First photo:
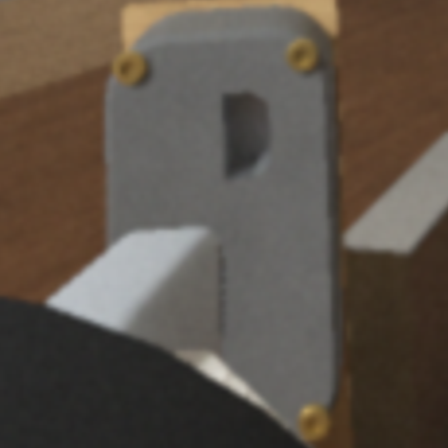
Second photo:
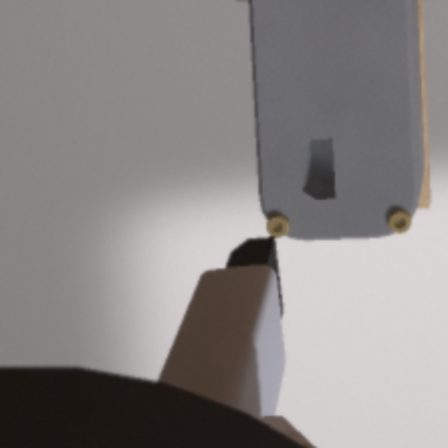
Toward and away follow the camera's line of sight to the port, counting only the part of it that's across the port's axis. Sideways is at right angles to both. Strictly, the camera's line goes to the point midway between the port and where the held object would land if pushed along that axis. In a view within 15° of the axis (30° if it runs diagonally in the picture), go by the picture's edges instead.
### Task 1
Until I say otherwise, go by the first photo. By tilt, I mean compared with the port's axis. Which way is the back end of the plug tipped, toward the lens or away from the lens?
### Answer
Toward the lens
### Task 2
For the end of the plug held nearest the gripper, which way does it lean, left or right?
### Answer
left
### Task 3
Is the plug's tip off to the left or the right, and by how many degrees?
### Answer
The right, 8°
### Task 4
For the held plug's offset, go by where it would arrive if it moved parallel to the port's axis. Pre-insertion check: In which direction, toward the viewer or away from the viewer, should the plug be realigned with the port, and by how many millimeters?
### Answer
Toward the viewer, 1.4 mm
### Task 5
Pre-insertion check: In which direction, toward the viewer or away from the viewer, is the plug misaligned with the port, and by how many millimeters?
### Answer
Away from the viewer, 1.4 mm
